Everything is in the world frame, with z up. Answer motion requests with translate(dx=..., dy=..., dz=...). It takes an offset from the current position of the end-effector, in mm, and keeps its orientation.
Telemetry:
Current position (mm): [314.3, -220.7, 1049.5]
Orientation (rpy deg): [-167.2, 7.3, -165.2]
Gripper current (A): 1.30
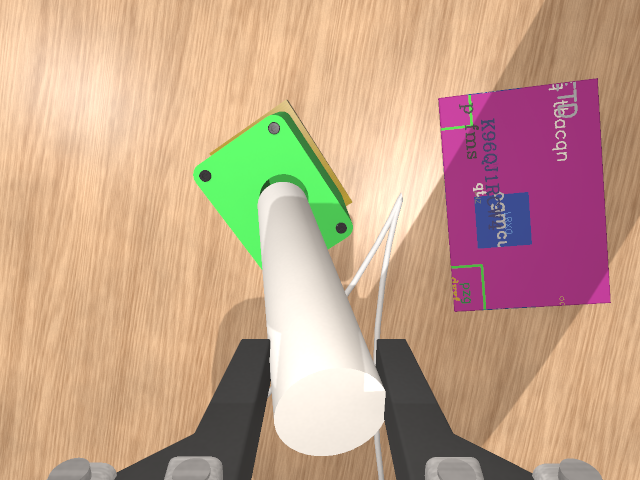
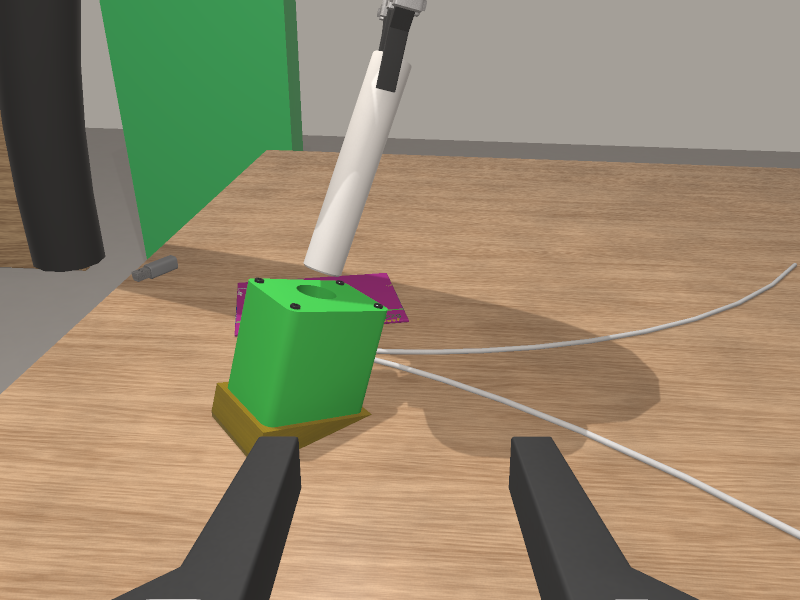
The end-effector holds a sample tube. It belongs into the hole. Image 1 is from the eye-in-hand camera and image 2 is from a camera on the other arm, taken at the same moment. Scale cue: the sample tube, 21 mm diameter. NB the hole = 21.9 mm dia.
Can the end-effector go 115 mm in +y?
translate(dx=0.0, dy=115.0, dz=0.0)
